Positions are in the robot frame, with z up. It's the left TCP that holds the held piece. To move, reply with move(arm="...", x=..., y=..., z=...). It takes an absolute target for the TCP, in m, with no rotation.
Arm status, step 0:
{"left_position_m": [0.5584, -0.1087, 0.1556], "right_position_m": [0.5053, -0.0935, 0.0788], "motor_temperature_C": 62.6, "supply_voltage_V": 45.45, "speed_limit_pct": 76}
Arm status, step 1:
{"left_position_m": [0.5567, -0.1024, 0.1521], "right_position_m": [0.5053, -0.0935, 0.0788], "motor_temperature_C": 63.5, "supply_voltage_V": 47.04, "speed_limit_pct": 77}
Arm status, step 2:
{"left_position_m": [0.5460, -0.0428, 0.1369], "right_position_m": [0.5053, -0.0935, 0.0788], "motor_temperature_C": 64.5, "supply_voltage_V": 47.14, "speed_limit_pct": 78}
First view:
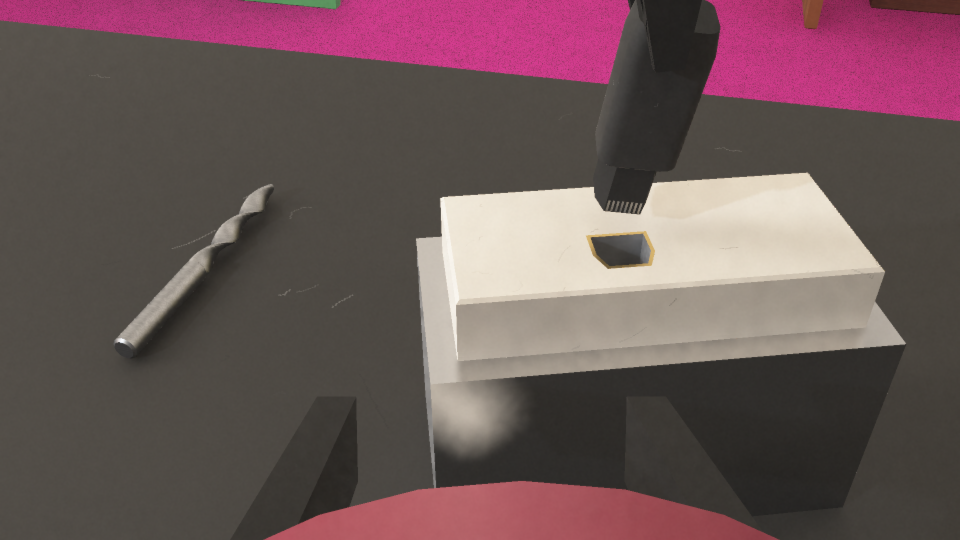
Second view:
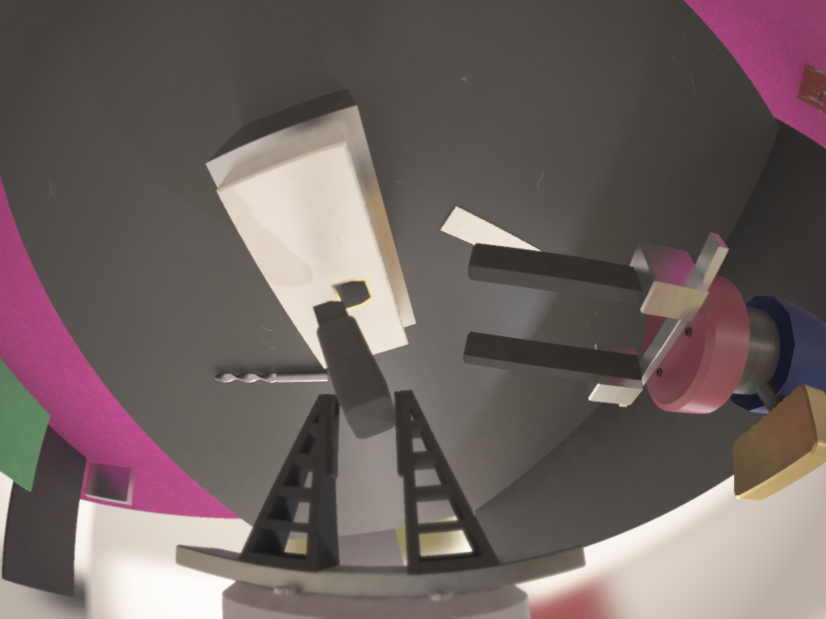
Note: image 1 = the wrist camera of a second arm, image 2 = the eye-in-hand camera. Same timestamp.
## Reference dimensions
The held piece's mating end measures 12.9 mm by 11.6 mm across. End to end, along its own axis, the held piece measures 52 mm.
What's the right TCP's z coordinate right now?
0.0788

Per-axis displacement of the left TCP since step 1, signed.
[-0.0107, 0.0596, -0.0152]

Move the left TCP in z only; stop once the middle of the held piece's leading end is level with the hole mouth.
move(arm="left", x=0.5460, y=-0.0428, z=0.1281)
